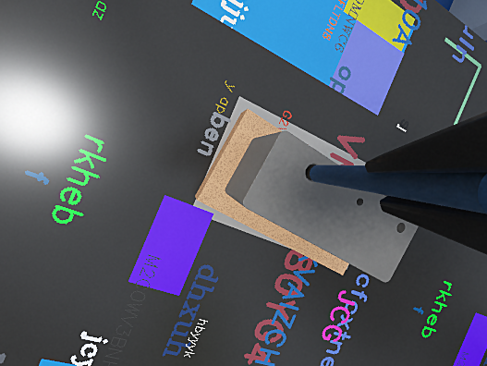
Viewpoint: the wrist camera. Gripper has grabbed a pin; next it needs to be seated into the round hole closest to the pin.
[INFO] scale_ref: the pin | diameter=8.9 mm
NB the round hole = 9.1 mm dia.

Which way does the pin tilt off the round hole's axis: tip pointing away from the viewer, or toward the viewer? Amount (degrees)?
8 deg away

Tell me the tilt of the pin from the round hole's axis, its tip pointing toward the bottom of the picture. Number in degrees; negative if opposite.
1

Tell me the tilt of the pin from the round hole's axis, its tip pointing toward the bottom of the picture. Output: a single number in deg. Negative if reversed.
1

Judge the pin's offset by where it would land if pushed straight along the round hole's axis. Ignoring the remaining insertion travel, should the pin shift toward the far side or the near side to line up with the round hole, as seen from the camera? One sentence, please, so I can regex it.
It should shift toward the far side.

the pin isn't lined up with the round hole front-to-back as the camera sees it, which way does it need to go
back, away from the camera

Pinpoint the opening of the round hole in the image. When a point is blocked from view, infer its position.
(313, 172)

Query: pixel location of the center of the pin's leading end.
(318, 173)

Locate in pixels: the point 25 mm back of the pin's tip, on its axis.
(344, 176)

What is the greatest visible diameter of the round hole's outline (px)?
17

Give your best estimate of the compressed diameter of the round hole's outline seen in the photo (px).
15

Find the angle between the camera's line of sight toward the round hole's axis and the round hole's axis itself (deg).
31

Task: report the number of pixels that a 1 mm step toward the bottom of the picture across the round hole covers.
1.8

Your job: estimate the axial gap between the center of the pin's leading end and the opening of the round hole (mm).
10.7

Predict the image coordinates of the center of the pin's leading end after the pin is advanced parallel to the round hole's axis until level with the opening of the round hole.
(307, 172)
